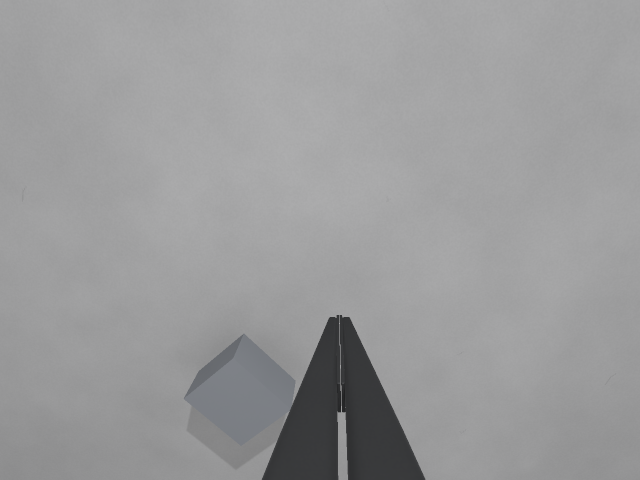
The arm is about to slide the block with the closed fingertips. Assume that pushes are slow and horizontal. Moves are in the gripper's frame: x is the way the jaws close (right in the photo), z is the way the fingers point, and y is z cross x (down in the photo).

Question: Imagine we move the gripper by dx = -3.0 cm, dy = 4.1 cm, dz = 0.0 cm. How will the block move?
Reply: It slides, and turns clockwise by about 35° (seen from above).

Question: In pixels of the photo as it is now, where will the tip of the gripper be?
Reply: (269, 411)

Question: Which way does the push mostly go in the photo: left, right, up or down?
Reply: down
